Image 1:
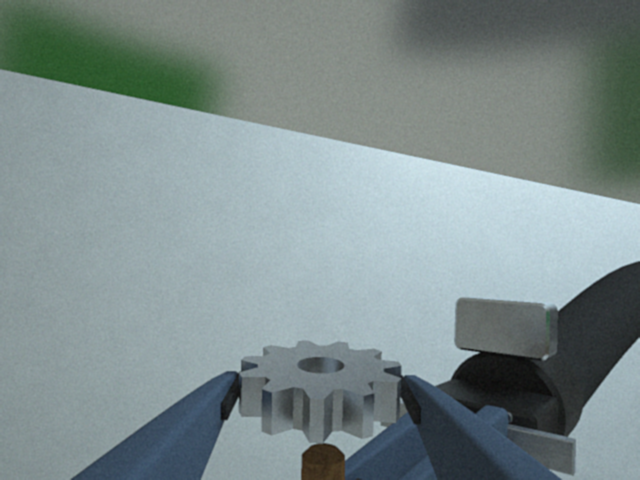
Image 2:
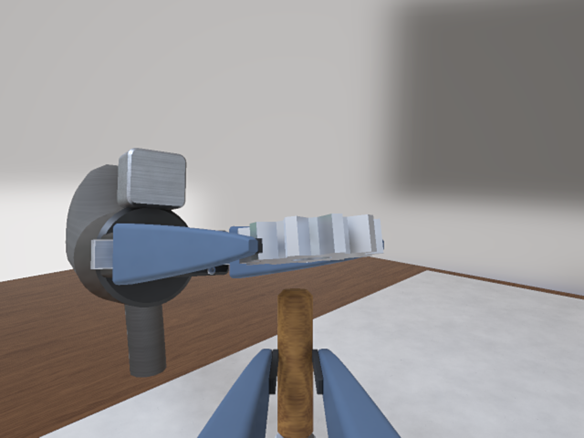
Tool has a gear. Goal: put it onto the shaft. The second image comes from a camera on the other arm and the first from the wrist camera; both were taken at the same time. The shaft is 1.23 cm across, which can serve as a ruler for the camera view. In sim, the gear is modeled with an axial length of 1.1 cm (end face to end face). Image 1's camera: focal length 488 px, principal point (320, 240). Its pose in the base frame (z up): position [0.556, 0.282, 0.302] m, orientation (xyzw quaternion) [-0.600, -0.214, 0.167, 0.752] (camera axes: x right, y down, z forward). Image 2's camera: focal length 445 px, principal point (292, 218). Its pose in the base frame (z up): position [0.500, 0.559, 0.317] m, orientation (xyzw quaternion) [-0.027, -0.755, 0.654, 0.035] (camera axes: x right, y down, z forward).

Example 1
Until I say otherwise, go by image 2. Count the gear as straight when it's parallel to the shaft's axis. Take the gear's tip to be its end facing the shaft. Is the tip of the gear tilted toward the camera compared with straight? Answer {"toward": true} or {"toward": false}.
{"toward": true}
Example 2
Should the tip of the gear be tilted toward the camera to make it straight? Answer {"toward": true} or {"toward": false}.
{"toward": false}
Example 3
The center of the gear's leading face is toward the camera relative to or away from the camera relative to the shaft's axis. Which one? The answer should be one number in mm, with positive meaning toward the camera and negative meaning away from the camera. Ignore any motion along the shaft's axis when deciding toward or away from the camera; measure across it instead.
+5.0
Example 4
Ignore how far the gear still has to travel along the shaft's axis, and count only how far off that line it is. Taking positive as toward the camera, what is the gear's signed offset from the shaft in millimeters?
+5.0 mm
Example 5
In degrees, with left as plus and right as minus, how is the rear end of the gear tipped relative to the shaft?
+4°
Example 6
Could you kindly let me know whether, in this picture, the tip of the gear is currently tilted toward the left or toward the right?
The tip is tilted toward the right.
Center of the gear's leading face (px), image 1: (319, 402)
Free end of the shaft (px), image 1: (323, 448)
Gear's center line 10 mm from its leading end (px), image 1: (320, 369)
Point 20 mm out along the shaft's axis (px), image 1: (324, 377)
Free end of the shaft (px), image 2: (295, 289)
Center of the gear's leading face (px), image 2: (311, 258)
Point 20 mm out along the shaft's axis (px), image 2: (295, 232)
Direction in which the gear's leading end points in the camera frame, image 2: [0.07, 0.99, -0.15]
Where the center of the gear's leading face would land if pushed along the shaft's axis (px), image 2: (311, 291)
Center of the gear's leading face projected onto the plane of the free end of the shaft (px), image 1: (319, 438)
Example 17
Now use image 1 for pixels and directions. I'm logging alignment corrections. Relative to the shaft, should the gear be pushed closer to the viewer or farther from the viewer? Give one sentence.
It should be pushed closer to the viewer.
